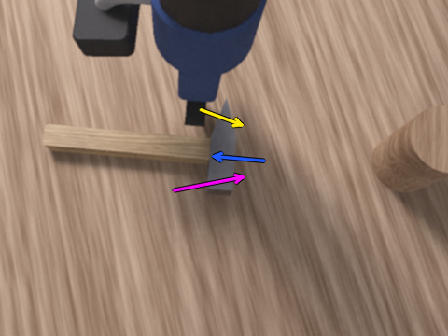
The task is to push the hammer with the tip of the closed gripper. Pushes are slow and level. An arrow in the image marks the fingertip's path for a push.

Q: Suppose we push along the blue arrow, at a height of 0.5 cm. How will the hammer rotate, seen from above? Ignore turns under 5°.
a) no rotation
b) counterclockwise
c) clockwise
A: a
